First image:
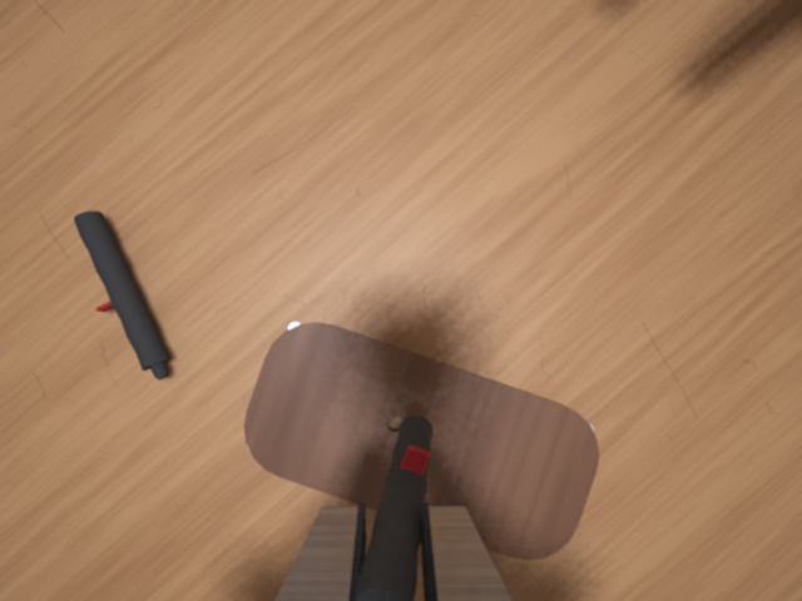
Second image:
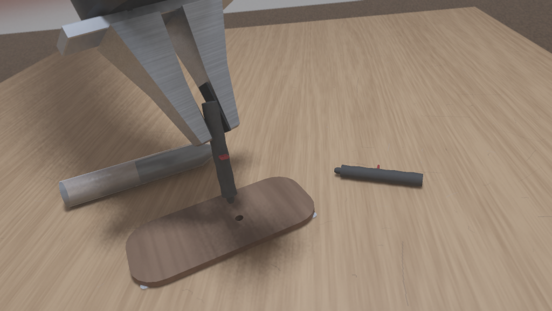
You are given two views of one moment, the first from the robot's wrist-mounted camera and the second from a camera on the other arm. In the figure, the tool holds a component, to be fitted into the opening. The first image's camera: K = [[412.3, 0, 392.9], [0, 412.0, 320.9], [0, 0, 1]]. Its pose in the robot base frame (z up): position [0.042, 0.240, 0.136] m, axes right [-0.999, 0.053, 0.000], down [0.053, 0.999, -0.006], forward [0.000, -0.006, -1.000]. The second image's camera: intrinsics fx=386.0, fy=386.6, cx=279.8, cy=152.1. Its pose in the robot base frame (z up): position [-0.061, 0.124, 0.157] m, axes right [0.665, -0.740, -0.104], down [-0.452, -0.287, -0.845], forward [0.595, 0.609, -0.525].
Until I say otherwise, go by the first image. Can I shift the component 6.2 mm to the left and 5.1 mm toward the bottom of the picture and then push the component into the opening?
Not yet. Swing the component's tail end 8 deg to the right and 14 deg toward the top of the picture, pivoting on its tip. Then make that move, and guide it straight in.
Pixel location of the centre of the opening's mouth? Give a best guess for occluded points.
(394, 424)
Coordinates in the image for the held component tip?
(417, 421)
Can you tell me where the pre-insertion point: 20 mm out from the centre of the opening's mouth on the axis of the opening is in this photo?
(395, 442)
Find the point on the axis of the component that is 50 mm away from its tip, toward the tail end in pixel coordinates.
(389, 572)
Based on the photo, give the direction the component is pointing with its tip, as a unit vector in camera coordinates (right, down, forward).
[0.14, -0.23, 0.96]
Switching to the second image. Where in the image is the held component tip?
(231, 202)
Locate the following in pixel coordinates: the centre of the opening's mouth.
(239, 218)
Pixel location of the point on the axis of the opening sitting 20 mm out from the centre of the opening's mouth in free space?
(233, 191)
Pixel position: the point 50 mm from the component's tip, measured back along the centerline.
(212, 114)
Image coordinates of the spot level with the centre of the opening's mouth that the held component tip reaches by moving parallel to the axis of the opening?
(236, 227)
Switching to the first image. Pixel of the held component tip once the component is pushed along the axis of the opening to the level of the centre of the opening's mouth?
(414, 407)
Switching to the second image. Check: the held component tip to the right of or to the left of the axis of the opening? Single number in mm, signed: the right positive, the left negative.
-2.6
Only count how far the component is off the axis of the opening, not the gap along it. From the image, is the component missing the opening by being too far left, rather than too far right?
Yes
